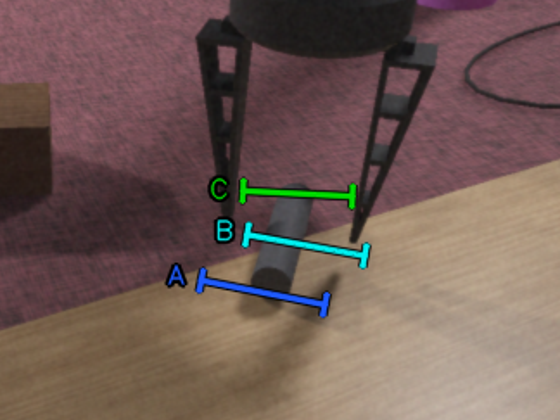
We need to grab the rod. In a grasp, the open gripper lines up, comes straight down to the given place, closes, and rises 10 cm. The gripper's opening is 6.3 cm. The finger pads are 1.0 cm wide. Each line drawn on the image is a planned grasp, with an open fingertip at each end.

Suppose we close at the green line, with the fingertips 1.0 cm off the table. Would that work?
No.
